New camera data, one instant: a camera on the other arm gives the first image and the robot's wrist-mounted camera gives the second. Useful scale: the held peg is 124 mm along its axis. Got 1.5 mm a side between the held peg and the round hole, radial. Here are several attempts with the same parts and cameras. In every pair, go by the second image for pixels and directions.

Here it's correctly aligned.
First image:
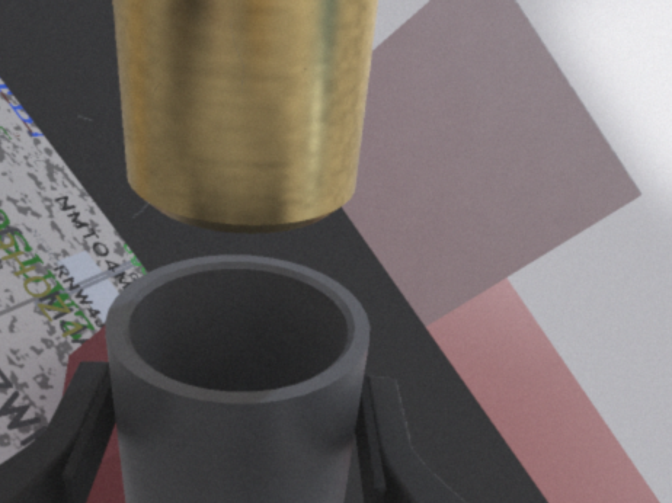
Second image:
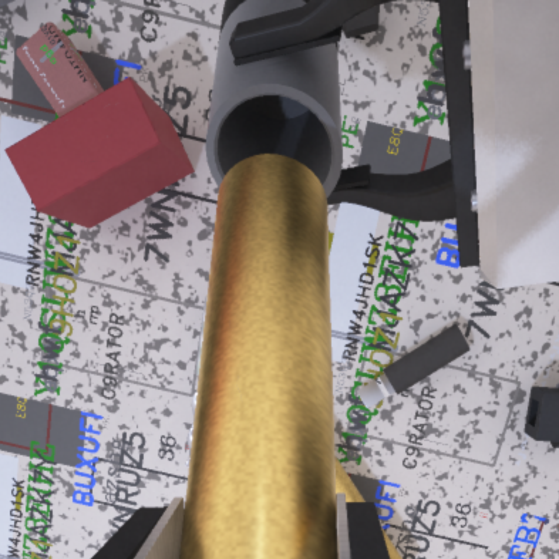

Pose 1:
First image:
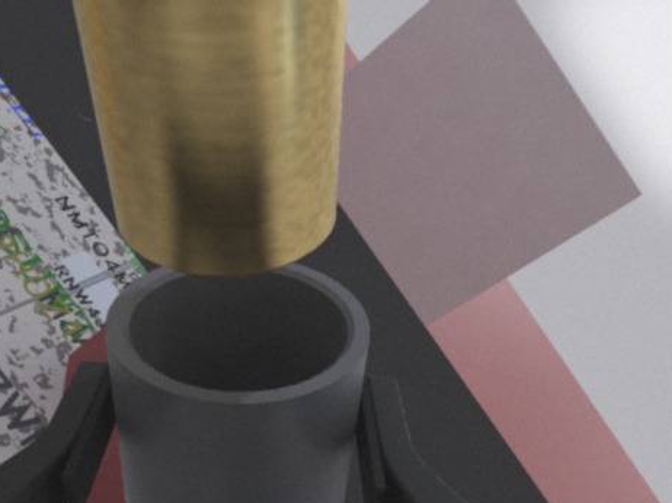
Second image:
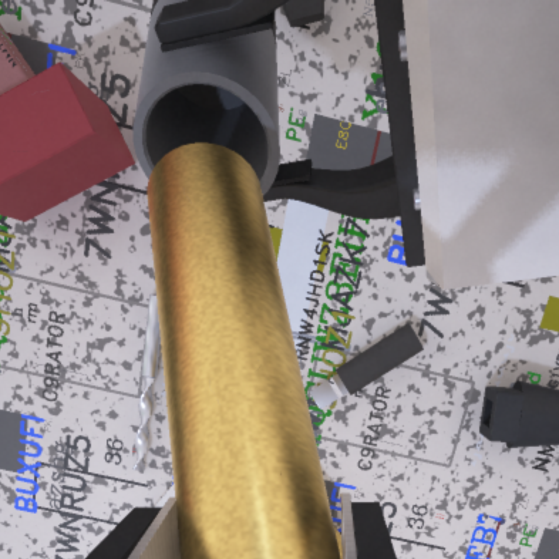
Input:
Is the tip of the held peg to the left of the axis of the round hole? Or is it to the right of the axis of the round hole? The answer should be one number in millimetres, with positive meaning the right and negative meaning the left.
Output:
0
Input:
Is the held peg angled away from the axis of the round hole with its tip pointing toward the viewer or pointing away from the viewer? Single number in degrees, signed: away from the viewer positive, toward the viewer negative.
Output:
0
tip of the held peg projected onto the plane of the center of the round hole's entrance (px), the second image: (206, 158)
